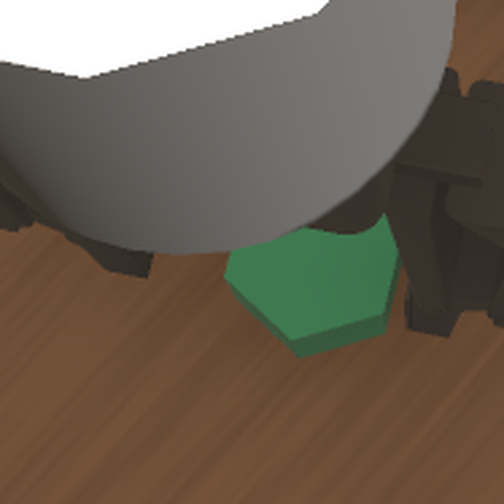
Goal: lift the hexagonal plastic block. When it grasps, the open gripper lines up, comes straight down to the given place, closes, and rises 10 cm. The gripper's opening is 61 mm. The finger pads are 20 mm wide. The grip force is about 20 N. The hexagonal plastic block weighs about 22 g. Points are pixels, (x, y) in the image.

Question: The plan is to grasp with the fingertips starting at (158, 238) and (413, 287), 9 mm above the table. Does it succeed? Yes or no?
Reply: Yes
